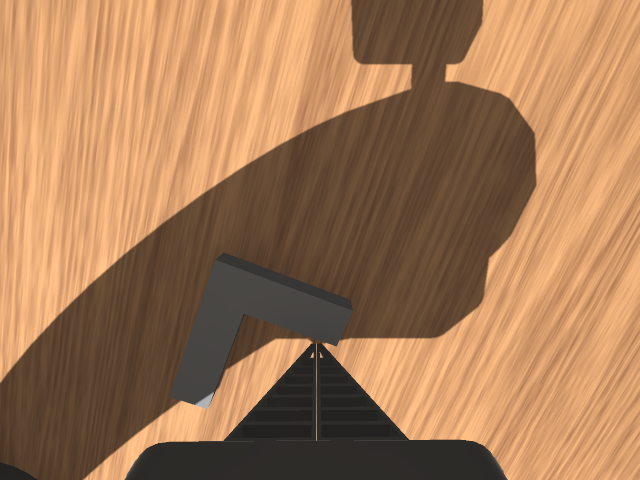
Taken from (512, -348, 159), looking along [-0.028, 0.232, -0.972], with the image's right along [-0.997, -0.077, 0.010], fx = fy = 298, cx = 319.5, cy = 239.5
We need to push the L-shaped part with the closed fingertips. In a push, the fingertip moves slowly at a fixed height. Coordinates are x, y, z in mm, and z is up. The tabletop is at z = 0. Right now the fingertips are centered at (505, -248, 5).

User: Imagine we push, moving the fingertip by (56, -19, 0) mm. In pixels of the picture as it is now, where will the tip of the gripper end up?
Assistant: (219, 311)

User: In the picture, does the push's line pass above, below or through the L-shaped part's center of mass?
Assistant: Through it

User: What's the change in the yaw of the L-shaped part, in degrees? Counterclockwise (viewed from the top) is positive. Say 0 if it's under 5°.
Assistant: 0
